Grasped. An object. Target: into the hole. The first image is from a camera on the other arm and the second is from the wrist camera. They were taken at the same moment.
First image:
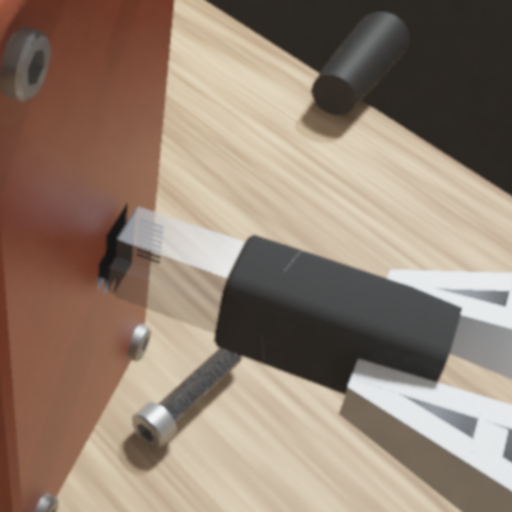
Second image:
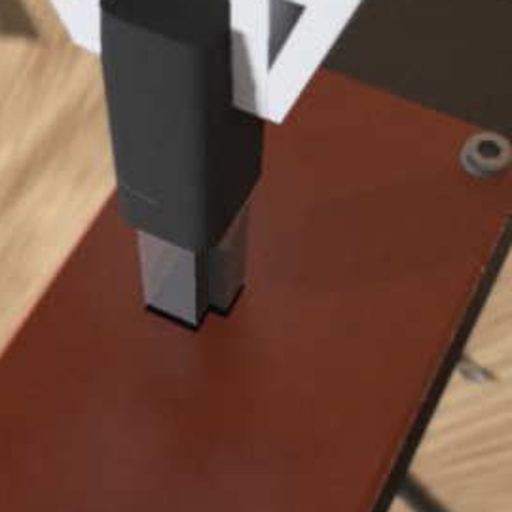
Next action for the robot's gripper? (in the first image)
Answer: It's lined up and straight, so guide it straight in.
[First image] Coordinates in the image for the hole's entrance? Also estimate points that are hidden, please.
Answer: [115, 248]
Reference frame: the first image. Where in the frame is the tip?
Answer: [124, 252]
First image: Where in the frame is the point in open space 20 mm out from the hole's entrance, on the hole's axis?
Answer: [258, 299]
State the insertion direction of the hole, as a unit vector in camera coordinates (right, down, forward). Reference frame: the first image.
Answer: [-0.88, -0.32, 0.34]
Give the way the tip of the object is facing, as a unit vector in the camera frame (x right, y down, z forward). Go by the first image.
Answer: [-0.88, -0.32, 0.34]
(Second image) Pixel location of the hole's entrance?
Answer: [193, 283]
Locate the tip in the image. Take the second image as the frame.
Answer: [193, 276]
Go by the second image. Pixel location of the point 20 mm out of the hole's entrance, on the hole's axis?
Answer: [191, 170]
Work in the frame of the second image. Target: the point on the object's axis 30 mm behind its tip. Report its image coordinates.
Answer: [188, 84]
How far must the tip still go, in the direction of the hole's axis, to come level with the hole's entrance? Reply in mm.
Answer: 1.4 mm
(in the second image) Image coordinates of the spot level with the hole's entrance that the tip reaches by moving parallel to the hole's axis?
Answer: [193, 283]
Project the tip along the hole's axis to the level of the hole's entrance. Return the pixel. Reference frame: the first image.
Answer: [115, 248]
